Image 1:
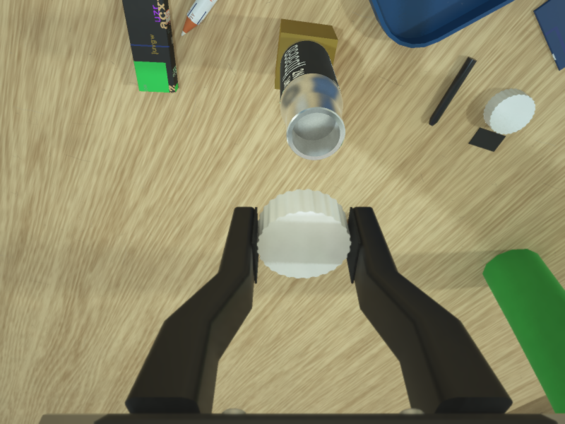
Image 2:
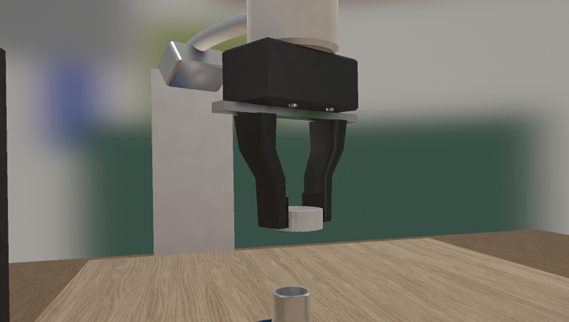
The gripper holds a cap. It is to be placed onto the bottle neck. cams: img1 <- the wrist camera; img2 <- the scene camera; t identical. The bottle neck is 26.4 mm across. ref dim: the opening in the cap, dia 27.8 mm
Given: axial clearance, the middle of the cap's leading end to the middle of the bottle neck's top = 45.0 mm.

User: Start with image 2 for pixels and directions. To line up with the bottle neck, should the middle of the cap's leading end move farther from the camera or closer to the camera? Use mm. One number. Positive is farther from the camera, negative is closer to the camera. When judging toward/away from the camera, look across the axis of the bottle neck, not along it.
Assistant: 14.9
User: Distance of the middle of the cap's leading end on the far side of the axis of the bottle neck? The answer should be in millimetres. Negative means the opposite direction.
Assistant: -14.9
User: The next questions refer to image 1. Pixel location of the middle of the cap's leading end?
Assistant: (302,224)
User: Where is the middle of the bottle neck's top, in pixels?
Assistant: (315,135)
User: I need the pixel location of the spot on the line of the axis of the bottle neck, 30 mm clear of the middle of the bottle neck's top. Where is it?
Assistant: (321,172)
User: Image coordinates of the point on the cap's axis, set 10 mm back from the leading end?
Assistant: (303,243)
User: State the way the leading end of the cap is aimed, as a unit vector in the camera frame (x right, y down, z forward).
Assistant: [-0.01, -0.63, 0.77]
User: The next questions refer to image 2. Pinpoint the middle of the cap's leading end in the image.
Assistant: (296,227)
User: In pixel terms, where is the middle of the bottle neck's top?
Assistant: (291,291)
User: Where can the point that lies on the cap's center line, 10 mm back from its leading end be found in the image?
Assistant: (296,212)
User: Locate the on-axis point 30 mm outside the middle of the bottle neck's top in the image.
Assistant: (290,246)
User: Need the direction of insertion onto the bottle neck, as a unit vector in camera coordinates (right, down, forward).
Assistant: [0.02, 1.00, 0.00]
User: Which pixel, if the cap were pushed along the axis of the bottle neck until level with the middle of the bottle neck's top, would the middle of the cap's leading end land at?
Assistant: (298,297)
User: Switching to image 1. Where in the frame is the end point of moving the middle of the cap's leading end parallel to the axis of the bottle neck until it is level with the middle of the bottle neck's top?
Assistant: (297,161)
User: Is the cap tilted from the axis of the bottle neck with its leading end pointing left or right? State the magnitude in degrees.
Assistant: 0.5° left
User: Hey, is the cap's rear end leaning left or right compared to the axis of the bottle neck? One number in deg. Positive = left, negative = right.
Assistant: -0.5
